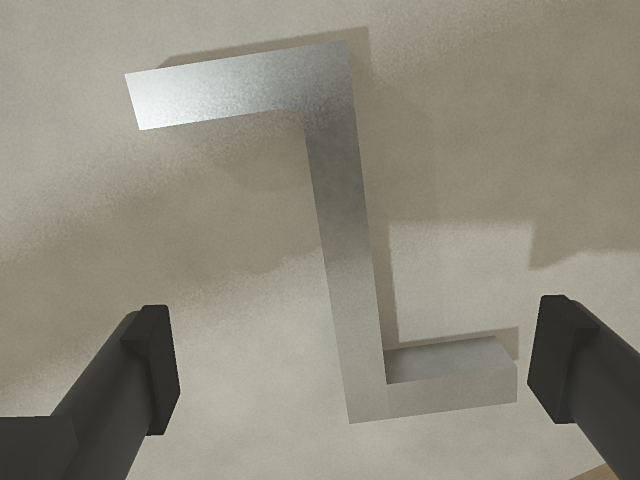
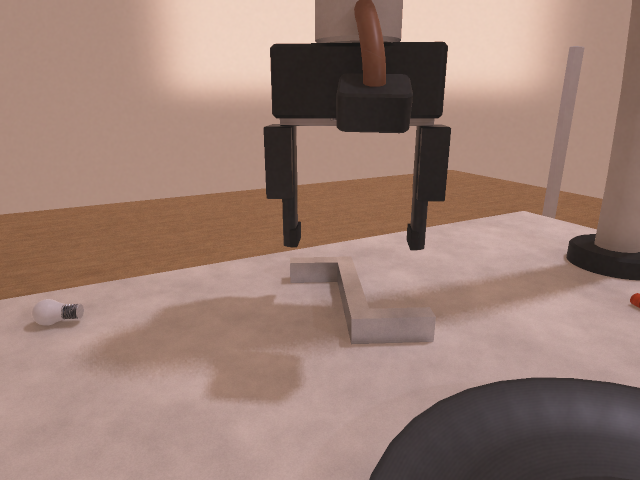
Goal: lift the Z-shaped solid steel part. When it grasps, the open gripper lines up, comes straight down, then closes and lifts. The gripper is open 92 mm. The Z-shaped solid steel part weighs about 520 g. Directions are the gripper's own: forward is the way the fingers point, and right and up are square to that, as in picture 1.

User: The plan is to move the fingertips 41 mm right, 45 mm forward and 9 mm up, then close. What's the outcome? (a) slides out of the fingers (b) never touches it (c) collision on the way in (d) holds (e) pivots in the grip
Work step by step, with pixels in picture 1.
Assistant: Open fingertips: [329, 249] and [597, 243]
Their height above the table: 7 mm
Way in: a finger hits the Z-shaped solid steel part at [327, 226].
Answer: c
